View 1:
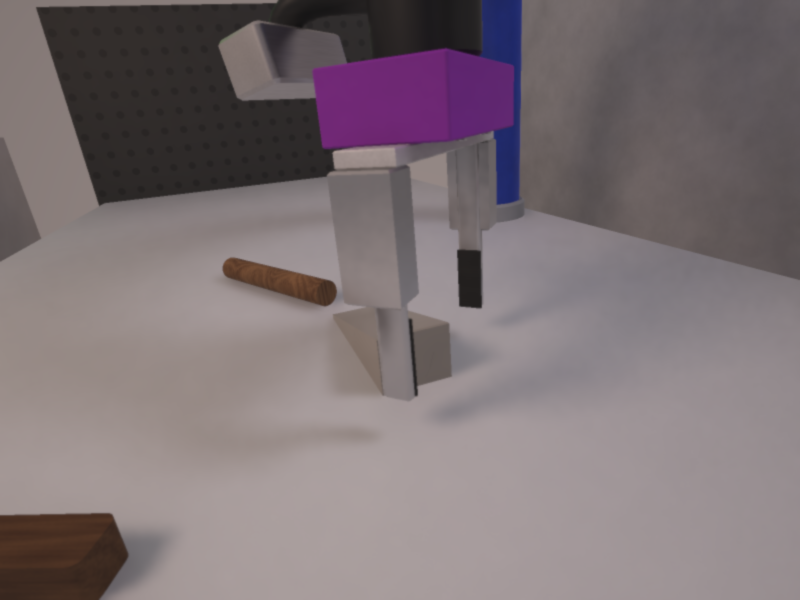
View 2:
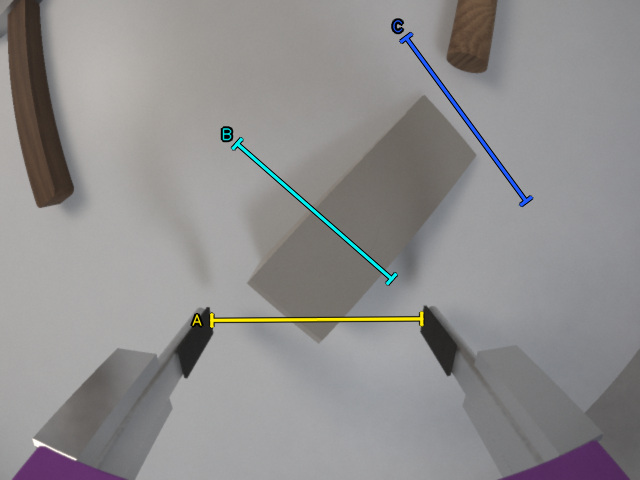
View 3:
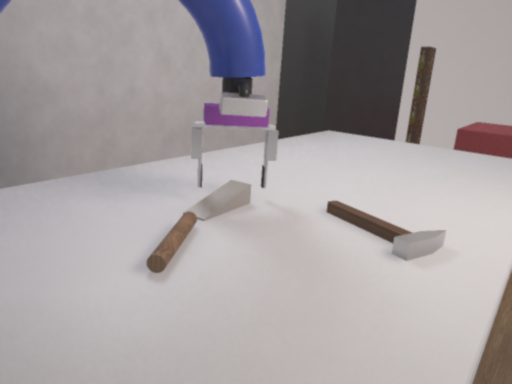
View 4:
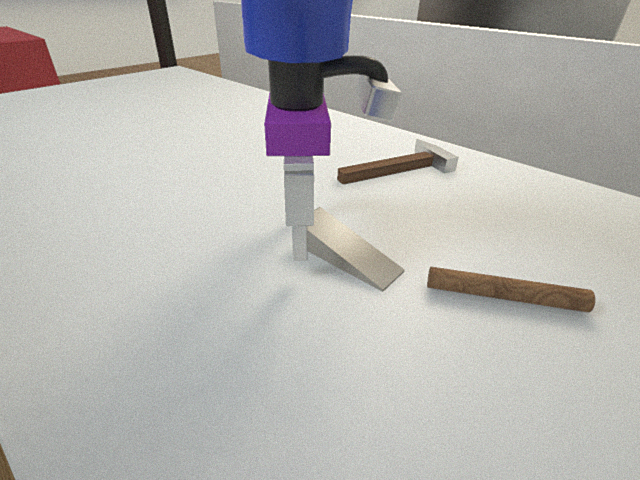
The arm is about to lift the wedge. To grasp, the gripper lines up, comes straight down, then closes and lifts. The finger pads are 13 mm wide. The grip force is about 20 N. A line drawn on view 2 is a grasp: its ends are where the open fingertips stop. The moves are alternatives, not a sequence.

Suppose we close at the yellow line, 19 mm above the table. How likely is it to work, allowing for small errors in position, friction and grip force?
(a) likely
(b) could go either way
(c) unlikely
c

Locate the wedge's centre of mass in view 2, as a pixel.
(350, 233)

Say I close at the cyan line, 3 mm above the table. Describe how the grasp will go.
It's held firmly, and lifts cleanly.
